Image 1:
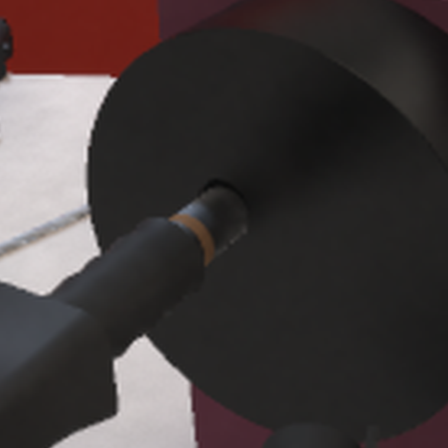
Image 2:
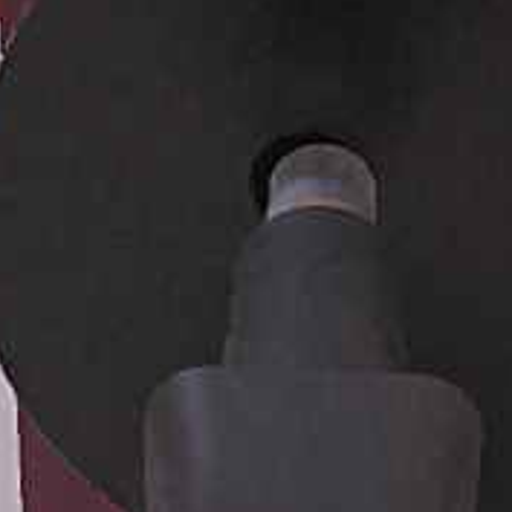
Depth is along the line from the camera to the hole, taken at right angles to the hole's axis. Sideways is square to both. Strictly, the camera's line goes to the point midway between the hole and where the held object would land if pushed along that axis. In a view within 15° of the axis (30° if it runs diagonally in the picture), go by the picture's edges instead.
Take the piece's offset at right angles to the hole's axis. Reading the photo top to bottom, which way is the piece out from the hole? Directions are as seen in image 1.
Toward the bottom
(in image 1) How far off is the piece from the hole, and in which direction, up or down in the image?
1.1 mm down
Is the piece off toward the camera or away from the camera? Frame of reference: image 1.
toward the camera
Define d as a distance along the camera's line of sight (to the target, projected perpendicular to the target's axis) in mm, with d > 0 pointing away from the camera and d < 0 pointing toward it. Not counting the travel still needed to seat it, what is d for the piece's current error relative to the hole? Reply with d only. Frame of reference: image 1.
-1.3
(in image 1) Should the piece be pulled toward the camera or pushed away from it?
pushed
